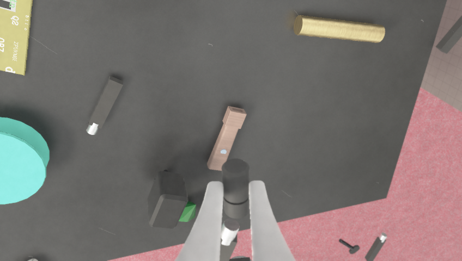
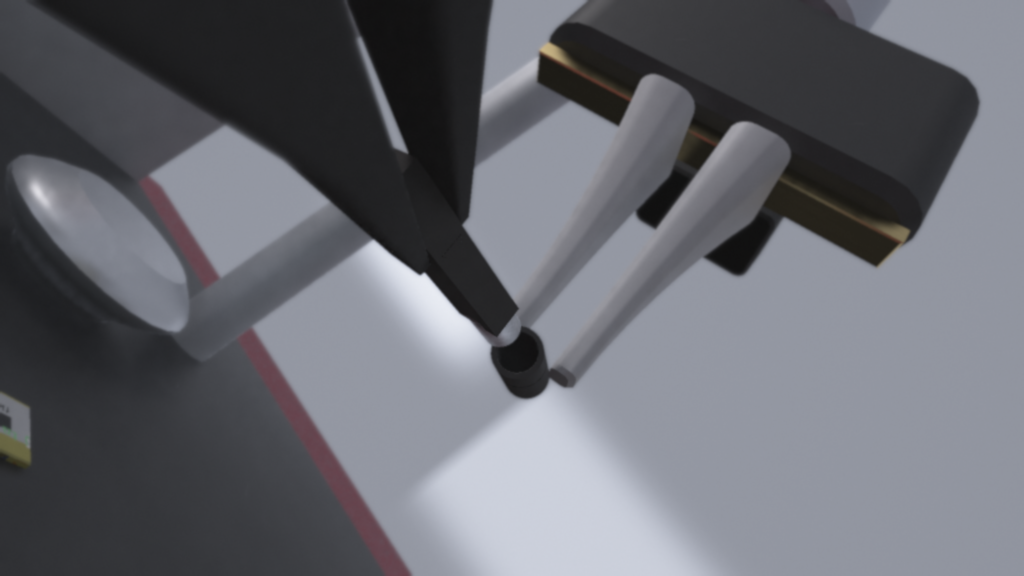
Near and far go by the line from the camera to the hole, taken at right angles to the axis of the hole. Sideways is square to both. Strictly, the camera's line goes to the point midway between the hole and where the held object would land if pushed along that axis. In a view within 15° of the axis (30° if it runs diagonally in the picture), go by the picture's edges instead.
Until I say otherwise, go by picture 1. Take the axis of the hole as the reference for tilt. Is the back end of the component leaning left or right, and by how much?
Left, 18°
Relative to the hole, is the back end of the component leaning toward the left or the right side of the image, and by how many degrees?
Toward the left side, 18 degrees
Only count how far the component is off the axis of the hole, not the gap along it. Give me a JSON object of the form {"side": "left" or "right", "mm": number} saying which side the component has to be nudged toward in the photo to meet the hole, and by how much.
{"side": "right", "mm": 2.8}
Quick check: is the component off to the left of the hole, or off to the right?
It's off to the left.
